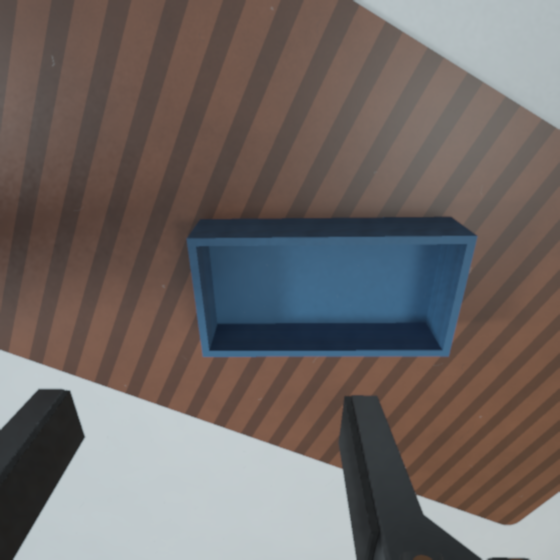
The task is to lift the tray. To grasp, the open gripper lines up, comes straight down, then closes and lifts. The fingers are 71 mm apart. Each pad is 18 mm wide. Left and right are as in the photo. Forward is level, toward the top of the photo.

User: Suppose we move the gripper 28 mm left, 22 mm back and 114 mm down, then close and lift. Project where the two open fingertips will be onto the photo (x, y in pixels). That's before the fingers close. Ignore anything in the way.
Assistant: (141, 287) and (263, 289)

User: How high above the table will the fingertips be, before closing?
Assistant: 9 mm

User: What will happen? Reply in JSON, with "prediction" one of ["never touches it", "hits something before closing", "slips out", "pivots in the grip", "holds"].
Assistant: {"prediction": "holds"}

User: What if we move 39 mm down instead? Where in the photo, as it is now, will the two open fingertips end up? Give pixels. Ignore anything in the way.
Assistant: (132, 331) and (326, 335)

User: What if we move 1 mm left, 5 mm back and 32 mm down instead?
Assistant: (125, 353) and (324, 357)
